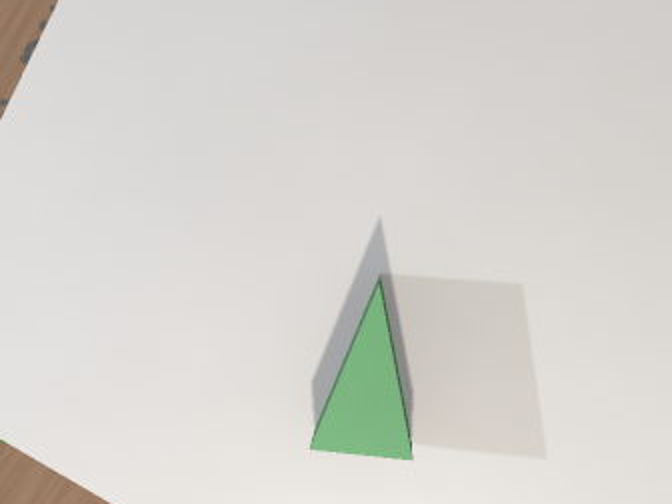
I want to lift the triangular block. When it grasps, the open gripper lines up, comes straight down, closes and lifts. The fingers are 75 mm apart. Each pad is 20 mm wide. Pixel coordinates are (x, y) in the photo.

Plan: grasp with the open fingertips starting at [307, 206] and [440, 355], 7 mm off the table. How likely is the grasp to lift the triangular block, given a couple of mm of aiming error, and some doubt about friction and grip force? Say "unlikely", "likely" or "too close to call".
too close to call
